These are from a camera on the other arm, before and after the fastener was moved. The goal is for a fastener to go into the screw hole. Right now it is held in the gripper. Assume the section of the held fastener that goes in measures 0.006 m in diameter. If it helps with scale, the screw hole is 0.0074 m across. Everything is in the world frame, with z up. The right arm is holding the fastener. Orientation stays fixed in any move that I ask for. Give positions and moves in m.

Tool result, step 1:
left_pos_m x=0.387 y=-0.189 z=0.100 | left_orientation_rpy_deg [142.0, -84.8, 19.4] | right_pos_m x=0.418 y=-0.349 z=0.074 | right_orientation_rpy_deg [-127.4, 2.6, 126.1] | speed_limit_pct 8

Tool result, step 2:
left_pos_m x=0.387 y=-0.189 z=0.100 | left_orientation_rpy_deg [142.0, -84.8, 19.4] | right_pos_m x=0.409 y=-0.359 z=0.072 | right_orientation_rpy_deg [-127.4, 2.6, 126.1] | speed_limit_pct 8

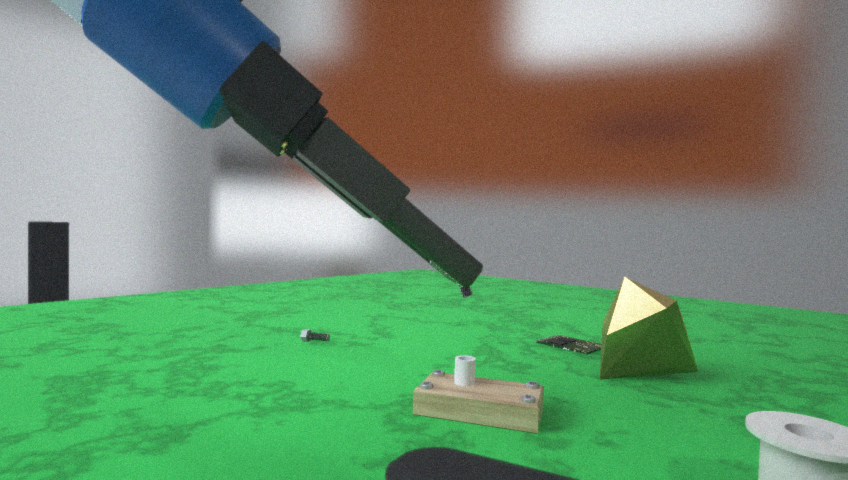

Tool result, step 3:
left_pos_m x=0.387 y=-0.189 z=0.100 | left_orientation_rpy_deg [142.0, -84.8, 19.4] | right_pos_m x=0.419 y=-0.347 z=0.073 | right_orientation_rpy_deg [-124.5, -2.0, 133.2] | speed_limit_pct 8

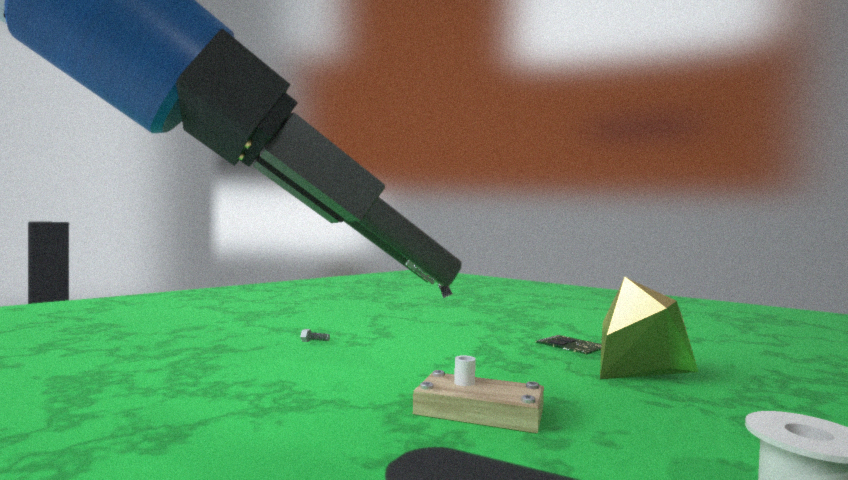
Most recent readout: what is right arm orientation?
[-124.5, -2.0, 133.2]

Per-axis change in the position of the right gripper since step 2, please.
x=0.010 y=0.012 z=0.001
